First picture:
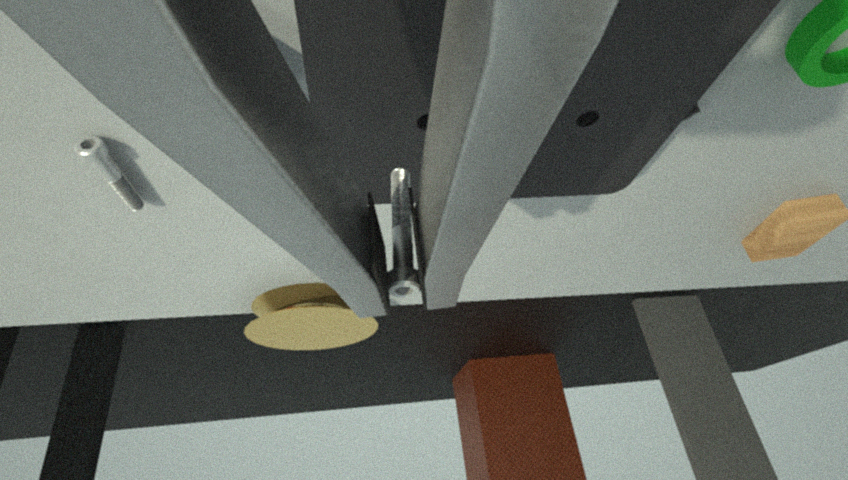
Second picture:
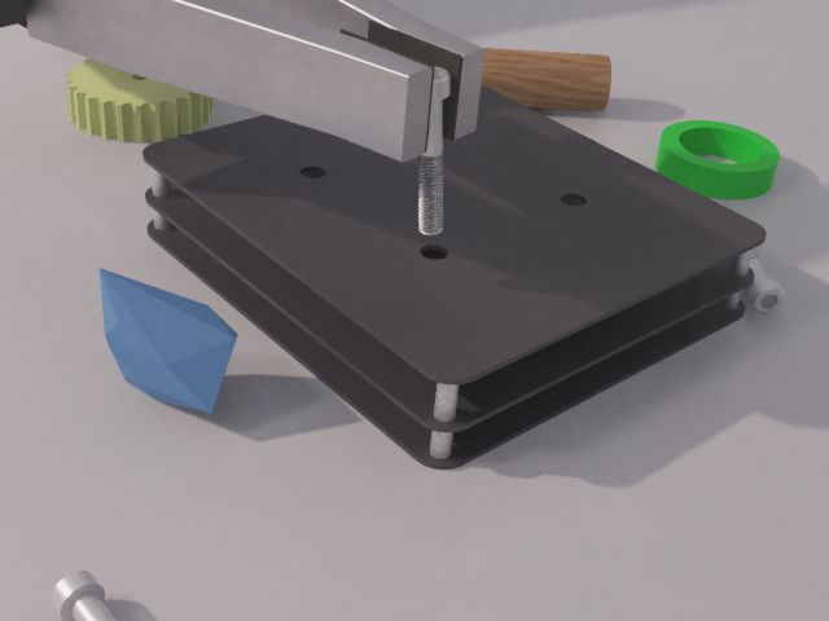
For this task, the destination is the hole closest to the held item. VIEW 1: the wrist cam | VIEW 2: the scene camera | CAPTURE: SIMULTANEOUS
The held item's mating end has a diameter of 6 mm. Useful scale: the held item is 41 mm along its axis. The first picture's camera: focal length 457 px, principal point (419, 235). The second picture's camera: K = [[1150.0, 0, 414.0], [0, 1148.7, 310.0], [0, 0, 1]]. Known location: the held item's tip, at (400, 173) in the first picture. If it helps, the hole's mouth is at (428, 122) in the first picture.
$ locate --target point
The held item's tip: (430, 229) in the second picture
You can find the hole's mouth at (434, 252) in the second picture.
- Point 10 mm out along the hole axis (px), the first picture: (432, 146)
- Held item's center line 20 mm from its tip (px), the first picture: (401, 226)
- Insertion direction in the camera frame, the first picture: [-0.11, -0.87, 0.49]
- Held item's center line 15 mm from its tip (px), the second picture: (430, 174)
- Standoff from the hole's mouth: 0.0137 m
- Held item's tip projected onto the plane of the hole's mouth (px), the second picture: (426, 277)
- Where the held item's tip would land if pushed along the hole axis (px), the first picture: (396, 140)

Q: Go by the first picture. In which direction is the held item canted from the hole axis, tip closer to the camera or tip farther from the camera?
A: Farther

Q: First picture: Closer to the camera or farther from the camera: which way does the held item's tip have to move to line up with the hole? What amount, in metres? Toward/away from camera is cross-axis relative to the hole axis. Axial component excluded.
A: 0.0063 m closer

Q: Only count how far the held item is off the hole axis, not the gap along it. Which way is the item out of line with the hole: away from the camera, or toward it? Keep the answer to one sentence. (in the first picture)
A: It is out of line away from the camera.

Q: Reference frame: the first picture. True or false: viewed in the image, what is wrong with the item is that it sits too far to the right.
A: False

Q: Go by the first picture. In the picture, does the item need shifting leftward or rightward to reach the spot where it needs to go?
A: It needs shifting rightward.

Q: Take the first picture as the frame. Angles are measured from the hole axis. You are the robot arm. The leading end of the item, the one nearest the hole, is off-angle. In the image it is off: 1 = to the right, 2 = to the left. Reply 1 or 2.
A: 1

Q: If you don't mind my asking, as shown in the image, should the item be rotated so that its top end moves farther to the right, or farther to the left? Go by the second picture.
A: Its top end should move 5.1° farther to the right.
